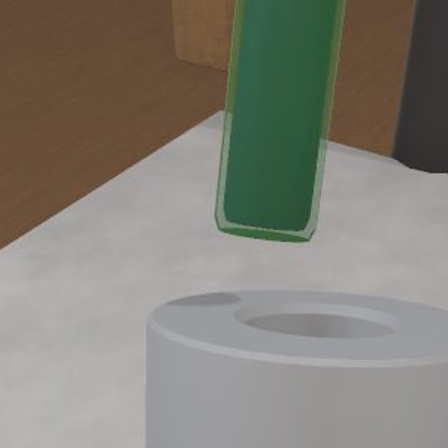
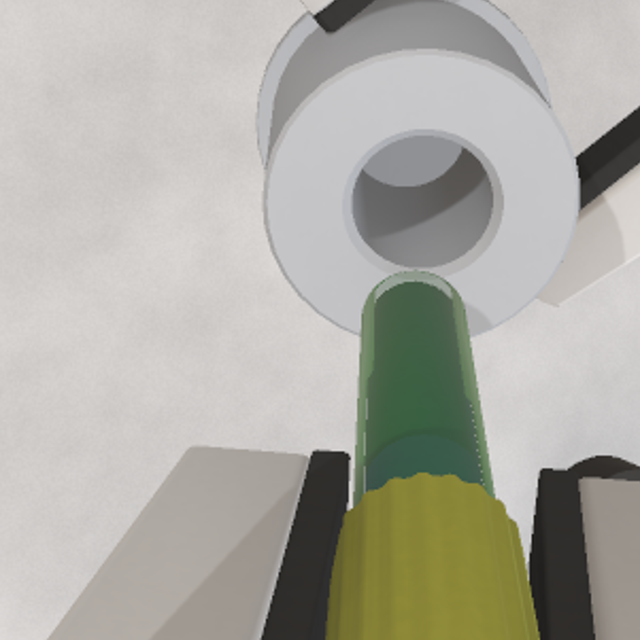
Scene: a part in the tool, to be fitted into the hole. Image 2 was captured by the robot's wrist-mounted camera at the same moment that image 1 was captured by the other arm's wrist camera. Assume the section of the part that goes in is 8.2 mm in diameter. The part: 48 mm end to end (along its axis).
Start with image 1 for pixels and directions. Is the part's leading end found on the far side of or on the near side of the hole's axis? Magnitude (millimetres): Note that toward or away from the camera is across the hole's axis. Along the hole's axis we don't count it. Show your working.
Image 1: tip at [264, 234], hole at [320, 318]
Image 2: tip at [413, 314], hole at [423, 206]
Let g be the gap along the axis, d the offset away from image 1's camera, and s the offset to the right in image 1
s ≈ -4.8 mm
In image 1 it looks 6.4 mm out along the axis: 0.98 g + 0.2 d + 0.01 s = 6.4
In image 2 it looks -2.6 mm across the axis (right is positive): -0.89 d - 0.46 s = -2.6
Solving: g = 5.5 mm, d = 5.4 mm
Answer: 5.4 mm to the far side
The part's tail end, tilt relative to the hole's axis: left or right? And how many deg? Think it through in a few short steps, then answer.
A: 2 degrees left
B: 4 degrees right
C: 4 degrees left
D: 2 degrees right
Tip at [264, 234]
10 mm back along its center line: [278, 106]
If it were straight, that would be at [269, 105]
The difference has a component of 9.0 px right
At about 12.89 px/mm, that's 9.0 / 12.89 = 0.7 mm
Its tail end leans asin(0.7 / 10) = 4° that way, so its tip points left
Answer: B
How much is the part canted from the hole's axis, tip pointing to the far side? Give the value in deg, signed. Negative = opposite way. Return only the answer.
0
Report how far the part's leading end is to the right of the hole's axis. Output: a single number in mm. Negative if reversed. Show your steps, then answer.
Tip at [264, 234], hole at [320, 318]
Gap along the axis ≈ 5.5 mm
Pushed straight in, it lands at [261, 302]
Its miss has a component of 60.2 px left
Scale that way ≈ 12.66 px/mm
Offset = 60.2 / 12.66 = 4.8 mm
Answer: -4.8
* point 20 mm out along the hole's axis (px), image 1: [337, 41]
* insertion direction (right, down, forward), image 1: [-0.06, 0.97, 0.24]
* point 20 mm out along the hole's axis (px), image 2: [446, 310]
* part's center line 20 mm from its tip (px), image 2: [420, 432]
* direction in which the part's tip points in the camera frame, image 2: [-0.06, -0.33, 0.94]
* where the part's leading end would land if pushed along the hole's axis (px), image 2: [409, 286]
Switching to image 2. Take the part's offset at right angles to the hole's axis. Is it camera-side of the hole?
No.
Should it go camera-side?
Yes.
